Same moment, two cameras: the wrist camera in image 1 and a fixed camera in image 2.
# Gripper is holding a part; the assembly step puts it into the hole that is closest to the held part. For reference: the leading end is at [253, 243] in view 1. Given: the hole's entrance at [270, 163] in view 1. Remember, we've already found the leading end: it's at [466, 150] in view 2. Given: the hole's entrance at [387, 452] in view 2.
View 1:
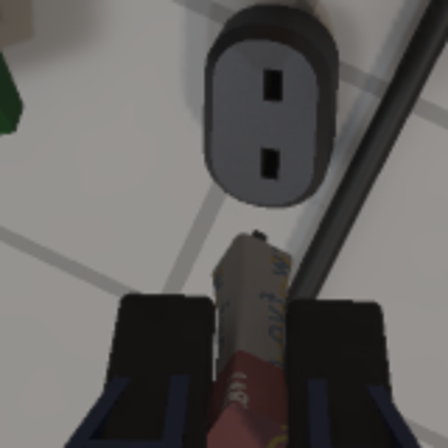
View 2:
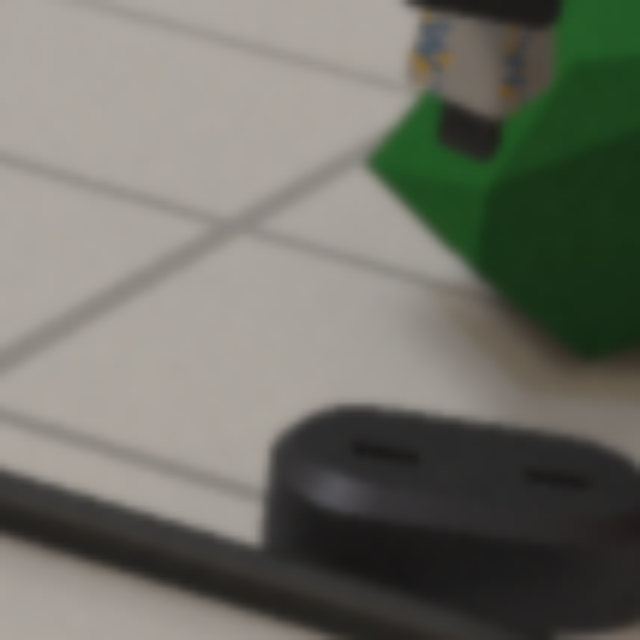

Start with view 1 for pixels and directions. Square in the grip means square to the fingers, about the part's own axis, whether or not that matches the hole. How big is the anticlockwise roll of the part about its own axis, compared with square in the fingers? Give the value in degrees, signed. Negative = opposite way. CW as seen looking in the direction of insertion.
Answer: -27
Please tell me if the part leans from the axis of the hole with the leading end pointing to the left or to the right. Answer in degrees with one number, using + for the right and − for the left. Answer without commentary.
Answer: -11
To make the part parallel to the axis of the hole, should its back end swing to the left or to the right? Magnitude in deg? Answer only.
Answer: Left, 11°
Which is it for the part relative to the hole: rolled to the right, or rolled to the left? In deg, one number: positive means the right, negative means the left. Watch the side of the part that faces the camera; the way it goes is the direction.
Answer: 27
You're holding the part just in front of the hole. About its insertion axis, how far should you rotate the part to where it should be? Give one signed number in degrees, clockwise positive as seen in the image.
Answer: -27°
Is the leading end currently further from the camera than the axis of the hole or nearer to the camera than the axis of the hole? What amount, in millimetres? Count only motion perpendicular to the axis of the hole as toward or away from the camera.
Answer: Nearer, 2.9 mm
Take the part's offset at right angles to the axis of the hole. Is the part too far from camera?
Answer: No
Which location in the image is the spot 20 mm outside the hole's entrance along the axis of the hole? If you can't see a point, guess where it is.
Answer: [236, 246]
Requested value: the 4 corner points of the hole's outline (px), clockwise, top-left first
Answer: [262, 148], [278, 151], [277, 178], [261, 176]
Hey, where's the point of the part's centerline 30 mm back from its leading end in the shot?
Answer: [247, 417]
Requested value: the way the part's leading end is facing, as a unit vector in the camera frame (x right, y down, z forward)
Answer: [0.01, -0.38, 0.93]
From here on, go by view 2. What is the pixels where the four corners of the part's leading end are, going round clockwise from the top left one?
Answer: [434, 143], [448, 134], [498, 156], [485, 165]
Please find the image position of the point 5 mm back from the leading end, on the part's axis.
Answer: [478, 77]
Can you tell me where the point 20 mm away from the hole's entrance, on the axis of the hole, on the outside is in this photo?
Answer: [428, 164]
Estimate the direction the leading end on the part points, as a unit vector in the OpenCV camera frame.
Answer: [-0.16, 0.72, 0.68]
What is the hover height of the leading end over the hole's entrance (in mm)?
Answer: 22.1 mm
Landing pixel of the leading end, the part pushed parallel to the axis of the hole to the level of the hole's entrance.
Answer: [419, 470]
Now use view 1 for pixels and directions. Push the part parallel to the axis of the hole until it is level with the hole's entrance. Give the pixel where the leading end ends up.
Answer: [288, 151]
